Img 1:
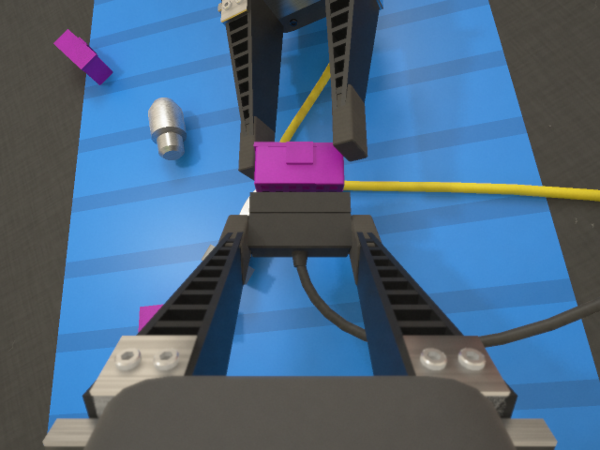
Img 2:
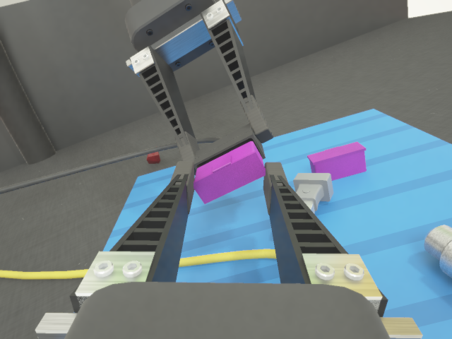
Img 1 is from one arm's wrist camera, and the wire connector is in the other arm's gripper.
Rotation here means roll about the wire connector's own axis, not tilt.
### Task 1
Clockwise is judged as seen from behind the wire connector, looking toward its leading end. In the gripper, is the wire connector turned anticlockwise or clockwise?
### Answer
Anticlockwise
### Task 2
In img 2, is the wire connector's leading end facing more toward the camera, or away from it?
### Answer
Away
